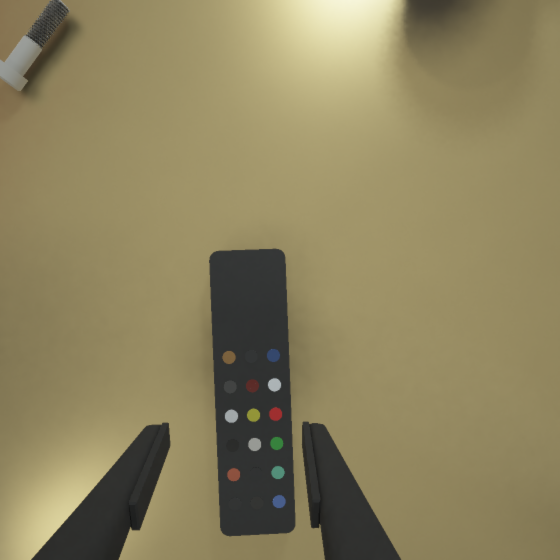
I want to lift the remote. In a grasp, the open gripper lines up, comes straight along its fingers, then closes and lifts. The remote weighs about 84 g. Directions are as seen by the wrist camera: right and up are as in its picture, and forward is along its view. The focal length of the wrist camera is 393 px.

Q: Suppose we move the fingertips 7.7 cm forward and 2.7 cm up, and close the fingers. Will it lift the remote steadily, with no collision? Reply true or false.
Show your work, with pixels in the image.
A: Open fingertips: (208, 332) and (294, 332)
Their height above the table: 0.9 cm
Way in: clear.
The fingers overlap it by 0.9 cm from their tips.
Width at the pads: 4.0 cm
Once gripped, the pads press on it head-on.
Weight: about 84 g
Center of mass: (253, 388)
The pads can hold that.
Answer: true

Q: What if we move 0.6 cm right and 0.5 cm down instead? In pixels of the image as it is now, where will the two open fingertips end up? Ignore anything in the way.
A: (187, 446) and (319, 445)

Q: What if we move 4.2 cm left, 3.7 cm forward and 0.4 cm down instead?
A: (100, 411) and (205, 410)

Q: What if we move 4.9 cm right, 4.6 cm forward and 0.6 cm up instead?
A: (298, 383) and (397, 383)

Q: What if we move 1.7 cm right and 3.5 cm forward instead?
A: (228, 403) and (334, 403)

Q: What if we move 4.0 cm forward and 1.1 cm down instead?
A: (194, 423) and (297, 422)

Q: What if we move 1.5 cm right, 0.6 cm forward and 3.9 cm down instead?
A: (214, 530) and (341, 528)

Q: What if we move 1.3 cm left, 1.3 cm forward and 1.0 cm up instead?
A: (145, 396) and (266, 395)

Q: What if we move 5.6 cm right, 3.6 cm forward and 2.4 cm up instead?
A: (315, 350) and (419, 350)
